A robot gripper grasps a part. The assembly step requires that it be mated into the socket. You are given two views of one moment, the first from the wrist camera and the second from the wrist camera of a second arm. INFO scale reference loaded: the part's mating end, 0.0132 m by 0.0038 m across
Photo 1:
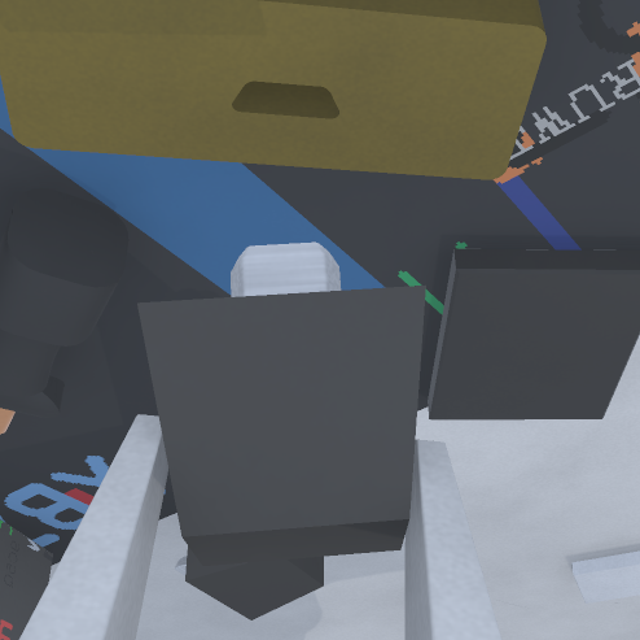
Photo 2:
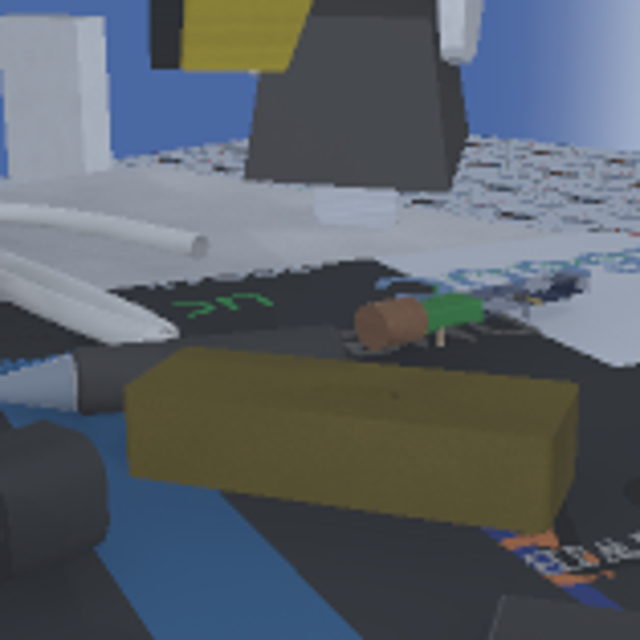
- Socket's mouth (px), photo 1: [286, 99]
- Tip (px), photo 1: [283, 250]
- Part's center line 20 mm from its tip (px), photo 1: [292, 406]
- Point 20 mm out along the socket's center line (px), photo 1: [284, 204]
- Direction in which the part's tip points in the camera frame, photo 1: [-0.09, -0.92, 0.37]
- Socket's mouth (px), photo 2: [356, 390]
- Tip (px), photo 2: [357, 221]
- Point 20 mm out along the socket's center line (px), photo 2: [357, 272]
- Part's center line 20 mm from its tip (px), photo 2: [358, 101]
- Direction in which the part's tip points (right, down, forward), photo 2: [0.07, 0.84, 0.54]
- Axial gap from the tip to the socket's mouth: 28.1 mm
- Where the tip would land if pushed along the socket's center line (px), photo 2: [357, 390]
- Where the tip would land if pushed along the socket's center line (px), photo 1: [286, 97]

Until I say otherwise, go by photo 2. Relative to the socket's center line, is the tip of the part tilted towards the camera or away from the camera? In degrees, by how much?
15 degrees away

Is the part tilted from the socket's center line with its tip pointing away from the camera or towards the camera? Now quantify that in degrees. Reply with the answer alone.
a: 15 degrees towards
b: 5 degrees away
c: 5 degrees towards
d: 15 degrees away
d

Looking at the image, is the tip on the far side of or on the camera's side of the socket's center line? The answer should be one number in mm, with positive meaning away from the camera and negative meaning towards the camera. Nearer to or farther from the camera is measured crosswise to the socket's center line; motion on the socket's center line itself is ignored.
0.4

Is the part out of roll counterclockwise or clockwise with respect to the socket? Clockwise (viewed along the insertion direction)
Counterclockwise

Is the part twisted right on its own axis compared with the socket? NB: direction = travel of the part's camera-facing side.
Yes
